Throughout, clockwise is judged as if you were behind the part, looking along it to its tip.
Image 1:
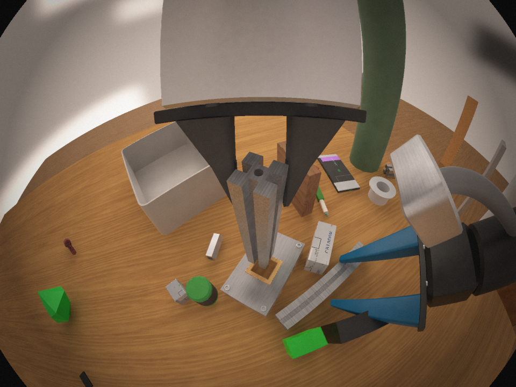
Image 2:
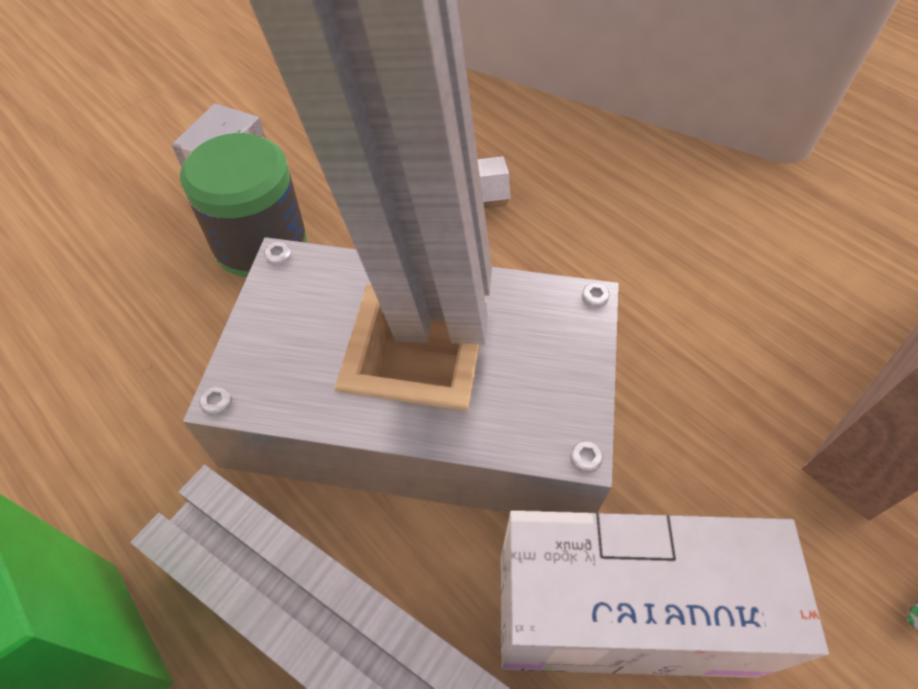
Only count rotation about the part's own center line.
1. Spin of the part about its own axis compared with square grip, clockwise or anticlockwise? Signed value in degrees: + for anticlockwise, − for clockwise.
-28
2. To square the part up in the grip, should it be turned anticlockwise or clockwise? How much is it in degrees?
28 degrees anticlockwise
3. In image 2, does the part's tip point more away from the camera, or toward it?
Away
